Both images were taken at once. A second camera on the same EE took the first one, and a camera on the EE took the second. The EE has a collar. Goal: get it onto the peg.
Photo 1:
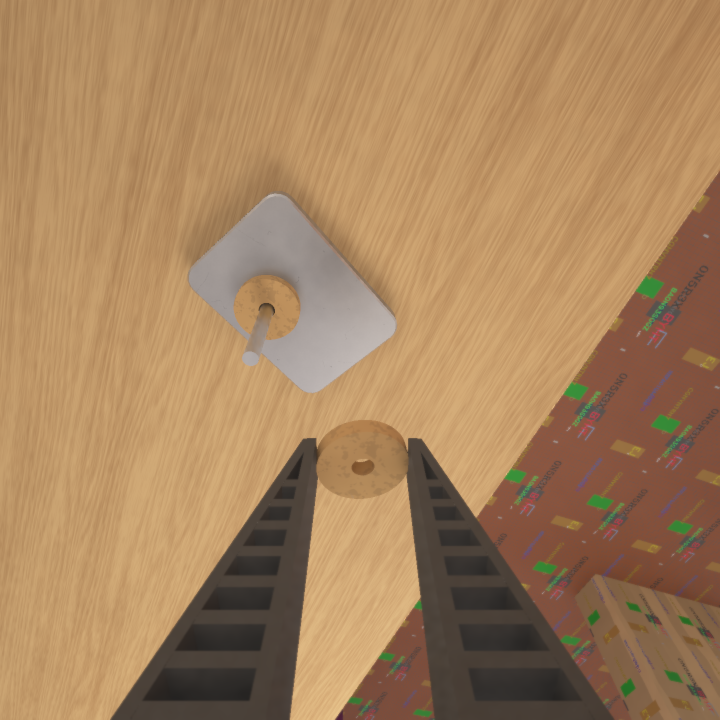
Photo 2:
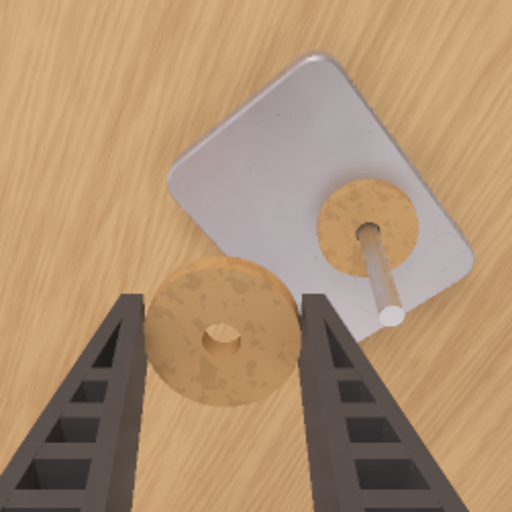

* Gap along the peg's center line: 34.9 mm
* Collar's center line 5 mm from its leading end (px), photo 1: (362, 464)
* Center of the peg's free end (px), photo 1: (250, 358)
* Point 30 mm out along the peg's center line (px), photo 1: (235, 402)
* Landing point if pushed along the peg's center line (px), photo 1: (358, 397)
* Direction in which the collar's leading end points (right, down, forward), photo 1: [-0.09, -0.55, 0.83]
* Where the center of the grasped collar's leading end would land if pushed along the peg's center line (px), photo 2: (229, 246)
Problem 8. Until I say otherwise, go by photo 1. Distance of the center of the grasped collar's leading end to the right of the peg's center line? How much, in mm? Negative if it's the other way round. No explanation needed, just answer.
43.1
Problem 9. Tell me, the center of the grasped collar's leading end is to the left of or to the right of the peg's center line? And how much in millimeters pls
43.1 mm right
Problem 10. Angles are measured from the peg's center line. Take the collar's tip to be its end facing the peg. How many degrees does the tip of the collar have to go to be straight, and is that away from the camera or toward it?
4.6°, away from the camera
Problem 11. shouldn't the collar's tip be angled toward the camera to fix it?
no
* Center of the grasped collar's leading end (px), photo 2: (224, 326)
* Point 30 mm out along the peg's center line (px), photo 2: (412, 389)
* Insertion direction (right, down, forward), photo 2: [0.04, -0.54, 0.84]
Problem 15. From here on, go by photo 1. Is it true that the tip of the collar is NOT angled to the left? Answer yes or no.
no
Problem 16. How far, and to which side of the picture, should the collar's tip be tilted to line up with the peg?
3.5° to the right
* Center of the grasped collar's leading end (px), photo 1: (361, 453)
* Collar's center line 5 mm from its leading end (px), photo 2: (222, 338)
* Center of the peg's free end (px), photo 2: (391, 316)
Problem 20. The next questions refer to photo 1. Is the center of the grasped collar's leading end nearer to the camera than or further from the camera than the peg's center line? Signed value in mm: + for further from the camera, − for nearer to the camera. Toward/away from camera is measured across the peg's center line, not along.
12.0
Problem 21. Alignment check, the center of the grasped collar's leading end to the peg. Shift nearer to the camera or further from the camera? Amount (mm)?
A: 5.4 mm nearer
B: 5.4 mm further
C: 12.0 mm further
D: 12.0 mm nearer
D
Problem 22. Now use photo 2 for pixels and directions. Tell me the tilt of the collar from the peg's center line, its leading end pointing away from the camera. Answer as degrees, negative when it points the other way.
5.5
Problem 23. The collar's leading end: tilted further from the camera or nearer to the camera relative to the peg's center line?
Further
